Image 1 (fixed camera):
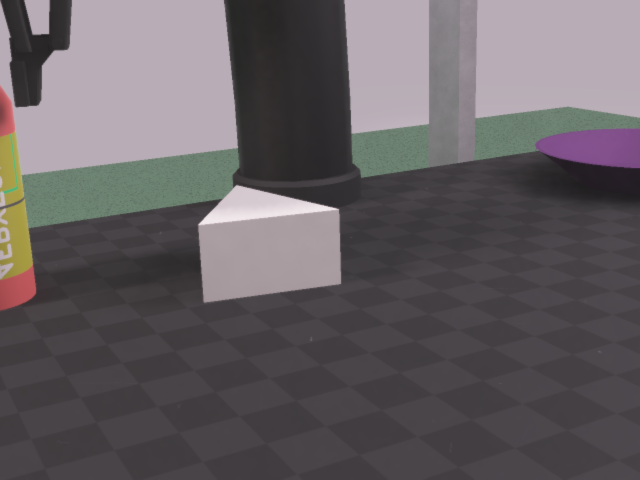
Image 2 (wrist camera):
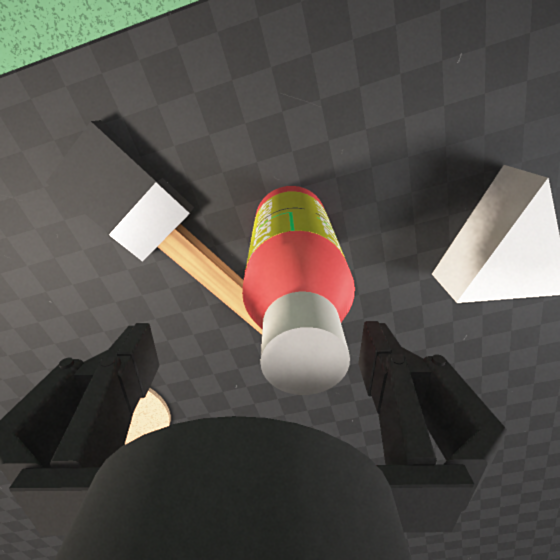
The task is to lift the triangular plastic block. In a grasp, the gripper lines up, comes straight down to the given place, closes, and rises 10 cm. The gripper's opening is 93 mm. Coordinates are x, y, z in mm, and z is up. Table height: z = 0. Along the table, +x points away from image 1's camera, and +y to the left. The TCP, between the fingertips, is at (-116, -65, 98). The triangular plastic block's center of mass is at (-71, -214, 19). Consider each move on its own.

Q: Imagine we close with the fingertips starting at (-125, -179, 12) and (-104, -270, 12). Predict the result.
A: The fingers miss it, and close on air.

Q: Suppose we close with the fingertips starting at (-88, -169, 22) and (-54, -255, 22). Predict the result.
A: It's held firmly, and lifts cleanly.

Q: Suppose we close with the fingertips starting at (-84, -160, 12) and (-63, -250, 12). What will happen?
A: It's held firmly, and lifts cleanly.
